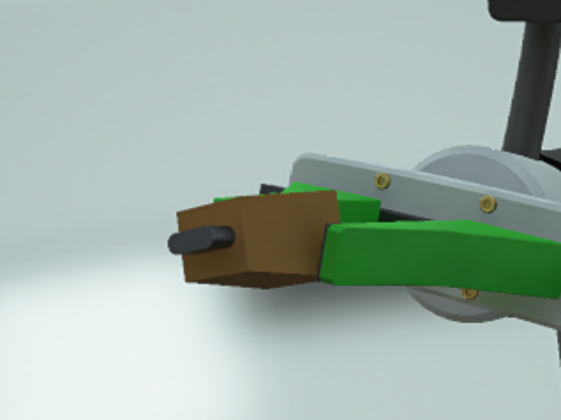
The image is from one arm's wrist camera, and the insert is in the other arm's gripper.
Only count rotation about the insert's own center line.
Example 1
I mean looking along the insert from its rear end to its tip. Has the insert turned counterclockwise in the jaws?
No
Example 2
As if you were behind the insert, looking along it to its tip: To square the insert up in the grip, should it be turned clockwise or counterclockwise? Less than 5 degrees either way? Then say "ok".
Counterclockwise
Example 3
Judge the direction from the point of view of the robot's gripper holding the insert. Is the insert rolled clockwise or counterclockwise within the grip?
Clockwise
